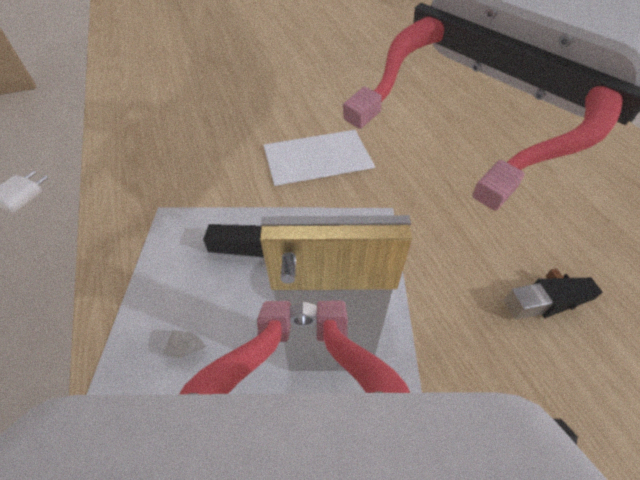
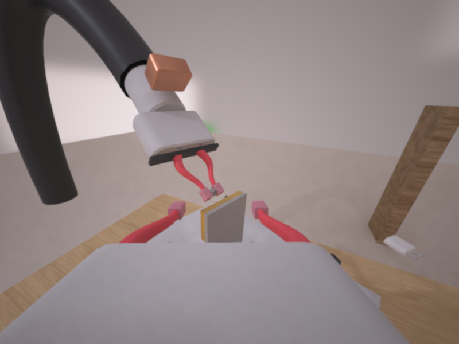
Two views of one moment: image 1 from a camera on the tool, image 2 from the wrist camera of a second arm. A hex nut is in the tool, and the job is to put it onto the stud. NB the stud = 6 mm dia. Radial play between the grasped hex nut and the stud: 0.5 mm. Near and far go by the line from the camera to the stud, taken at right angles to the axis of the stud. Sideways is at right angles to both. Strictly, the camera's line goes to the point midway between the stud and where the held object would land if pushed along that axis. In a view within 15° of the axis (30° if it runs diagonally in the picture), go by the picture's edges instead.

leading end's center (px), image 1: (303, 308)
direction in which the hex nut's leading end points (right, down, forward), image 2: [0.73, 0.30, -0.61]
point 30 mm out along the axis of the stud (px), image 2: (210, 188)
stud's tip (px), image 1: (287, 279)
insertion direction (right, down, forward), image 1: [0.00, -0.78, 0.63]
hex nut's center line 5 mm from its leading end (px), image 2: (211, 191)

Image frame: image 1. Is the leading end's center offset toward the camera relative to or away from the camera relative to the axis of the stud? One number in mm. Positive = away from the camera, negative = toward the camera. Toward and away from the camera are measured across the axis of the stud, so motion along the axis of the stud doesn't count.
-3
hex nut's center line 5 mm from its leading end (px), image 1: (303, 320)
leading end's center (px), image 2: (214, 193)
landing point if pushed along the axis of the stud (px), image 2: (222, 197)
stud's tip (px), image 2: (225, 196)
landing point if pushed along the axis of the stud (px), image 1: (304, 276)
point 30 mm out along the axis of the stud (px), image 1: (283, 351)
